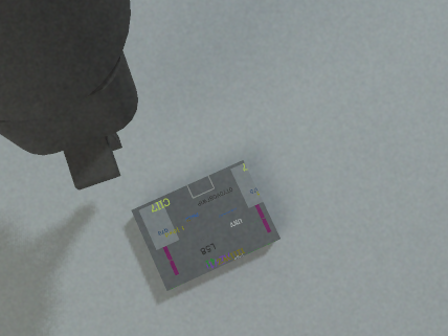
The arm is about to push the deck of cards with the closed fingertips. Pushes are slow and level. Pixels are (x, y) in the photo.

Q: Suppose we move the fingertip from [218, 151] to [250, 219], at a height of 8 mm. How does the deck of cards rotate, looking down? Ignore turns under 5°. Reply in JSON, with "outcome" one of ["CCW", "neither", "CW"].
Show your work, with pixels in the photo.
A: In the photo, it goes mostly down.
The center of mass is at [205, 225].
The push's line passes right of the center of mass.
Pushing down, right of the center of mass, turns it clockwise.
Answer: {"outcome": "CW"}
